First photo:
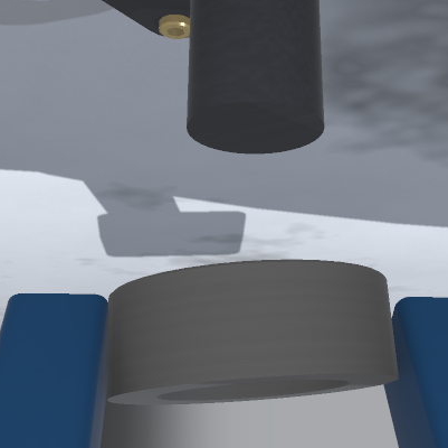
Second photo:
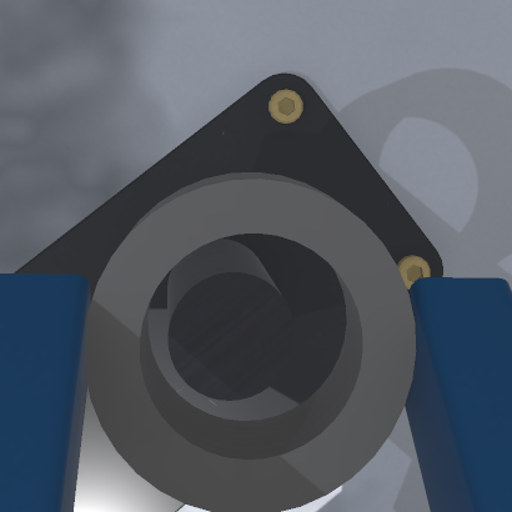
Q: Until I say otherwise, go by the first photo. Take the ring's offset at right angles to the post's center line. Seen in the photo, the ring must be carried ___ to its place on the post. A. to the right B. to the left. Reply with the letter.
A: A
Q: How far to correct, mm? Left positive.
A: -1 mm
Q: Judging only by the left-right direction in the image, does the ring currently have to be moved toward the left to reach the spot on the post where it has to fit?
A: No
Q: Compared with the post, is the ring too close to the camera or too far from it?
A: Too far
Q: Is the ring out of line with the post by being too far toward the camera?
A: No
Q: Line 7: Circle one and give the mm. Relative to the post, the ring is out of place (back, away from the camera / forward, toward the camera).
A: Back, away from the camera, 6 mm
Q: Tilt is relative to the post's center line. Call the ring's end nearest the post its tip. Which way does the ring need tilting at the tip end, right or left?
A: Right
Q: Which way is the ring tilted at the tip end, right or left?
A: Left
